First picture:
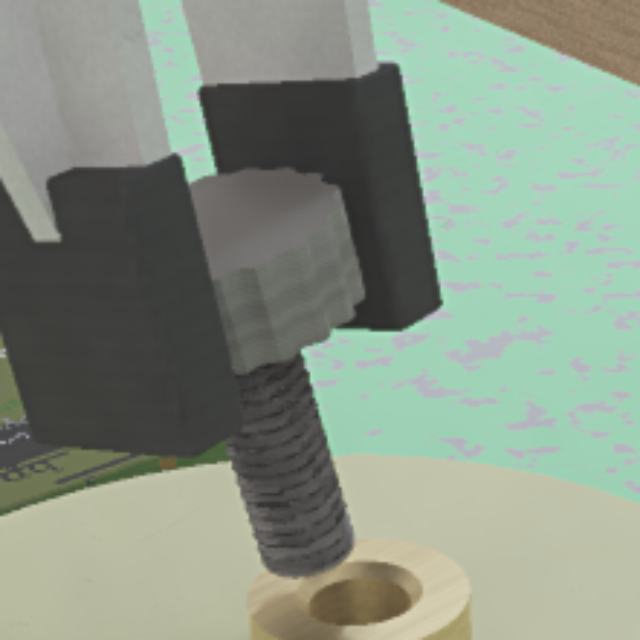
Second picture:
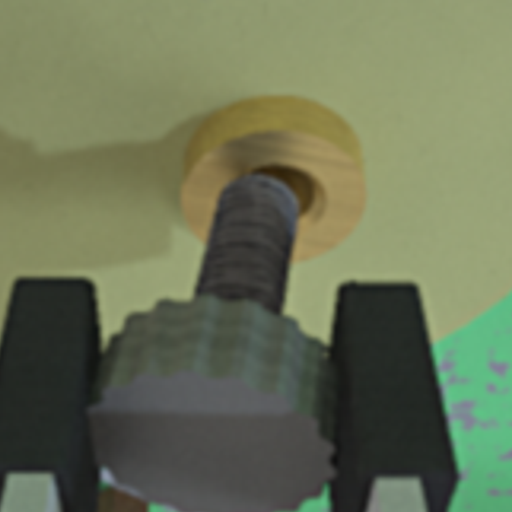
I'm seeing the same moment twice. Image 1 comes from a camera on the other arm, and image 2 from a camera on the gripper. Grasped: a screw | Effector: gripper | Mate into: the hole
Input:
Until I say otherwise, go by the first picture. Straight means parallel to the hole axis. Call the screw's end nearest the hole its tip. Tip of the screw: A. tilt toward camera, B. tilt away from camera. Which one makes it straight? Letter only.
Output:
A
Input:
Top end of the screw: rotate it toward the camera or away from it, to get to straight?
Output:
Away
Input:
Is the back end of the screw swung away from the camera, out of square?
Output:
No
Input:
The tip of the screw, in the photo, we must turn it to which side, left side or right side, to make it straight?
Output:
left
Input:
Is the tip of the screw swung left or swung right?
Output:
It's swung right.
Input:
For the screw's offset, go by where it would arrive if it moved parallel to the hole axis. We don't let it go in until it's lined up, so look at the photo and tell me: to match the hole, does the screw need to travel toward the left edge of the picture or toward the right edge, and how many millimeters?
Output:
Toward the right edge, 5.5 mm
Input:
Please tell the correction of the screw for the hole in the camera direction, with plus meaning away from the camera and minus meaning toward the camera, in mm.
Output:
-0.9 mm
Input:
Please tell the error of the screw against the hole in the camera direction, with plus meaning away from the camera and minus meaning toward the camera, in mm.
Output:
+0.9 mm
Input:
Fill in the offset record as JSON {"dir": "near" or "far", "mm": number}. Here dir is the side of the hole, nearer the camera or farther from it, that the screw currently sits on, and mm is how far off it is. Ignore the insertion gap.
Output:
{"dir": "far", "mm": 0.9}
